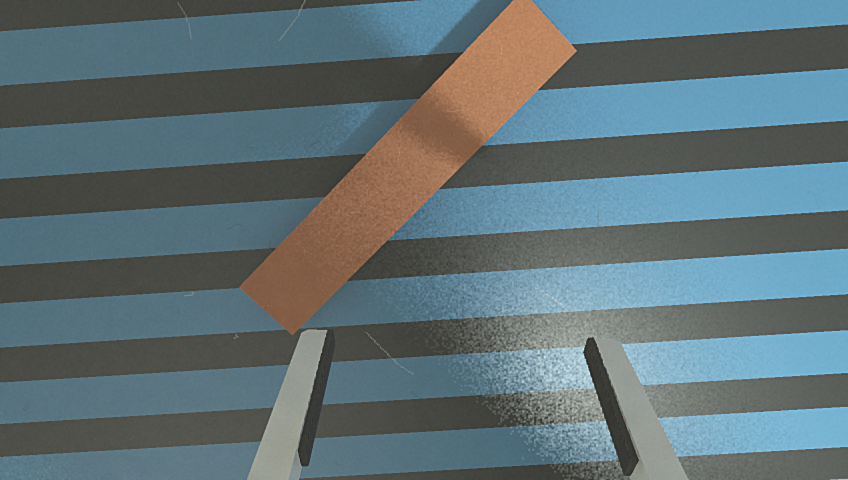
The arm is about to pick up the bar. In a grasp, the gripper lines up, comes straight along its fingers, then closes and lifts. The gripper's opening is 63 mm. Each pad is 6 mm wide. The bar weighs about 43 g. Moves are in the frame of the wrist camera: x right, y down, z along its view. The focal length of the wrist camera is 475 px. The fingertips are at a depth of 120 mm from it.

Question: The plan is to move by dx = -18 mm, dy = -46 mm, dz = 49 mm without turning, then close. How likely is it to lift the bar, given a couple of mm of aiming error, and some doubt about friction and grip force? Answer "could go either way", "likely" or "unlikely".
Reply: unlikely
